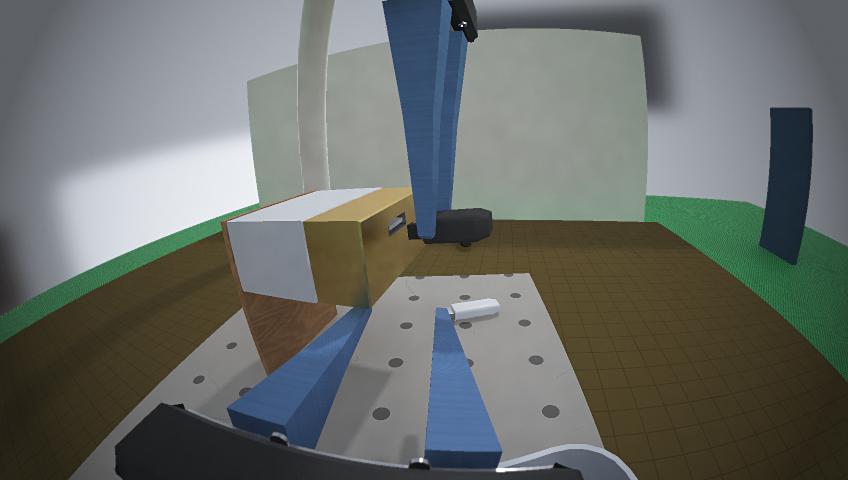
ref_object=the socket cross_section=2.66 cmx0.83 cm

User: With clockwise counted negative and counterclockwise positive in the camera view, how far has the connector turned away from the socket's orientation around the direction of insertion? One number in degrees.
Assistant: -4°
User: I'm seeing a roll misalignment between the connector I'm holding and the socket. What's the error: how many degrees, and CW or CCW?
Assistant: 4° CW
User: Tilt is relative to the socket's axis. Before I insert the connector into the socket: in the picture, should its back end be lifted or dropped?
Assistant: Dropped
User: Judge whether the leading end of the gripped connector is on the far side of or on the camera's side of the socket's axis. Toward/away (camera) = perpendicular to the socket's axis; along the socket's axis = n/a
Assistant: Camera's side
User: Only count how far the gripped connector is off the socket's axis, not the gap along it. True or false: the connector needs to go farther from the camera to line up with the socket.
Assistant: True
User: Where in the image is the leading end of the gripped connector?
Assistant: [415, 227]
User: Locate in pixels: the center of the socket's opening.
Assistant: [397, 223]
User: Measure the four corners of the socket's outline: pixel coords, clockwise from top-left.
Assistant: [387, 222], [404, 211], [406, 224], [389, 237]
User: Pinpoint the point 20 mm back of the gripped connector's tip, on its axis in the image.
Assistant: [452, 225]
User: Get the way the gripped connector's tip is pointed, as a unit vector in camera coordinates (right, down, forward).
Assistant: [-0.95, 0.04, 0.31]
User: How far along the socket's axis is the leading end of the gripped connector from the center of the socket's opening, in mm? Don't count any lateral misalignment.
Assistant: 12.9 mm
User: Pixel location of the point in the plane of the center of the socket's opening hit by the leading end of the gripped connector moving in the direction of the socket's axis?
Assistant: [393, 227]
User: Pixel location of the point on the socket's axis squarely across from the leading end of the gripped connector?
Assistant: [419, 223]
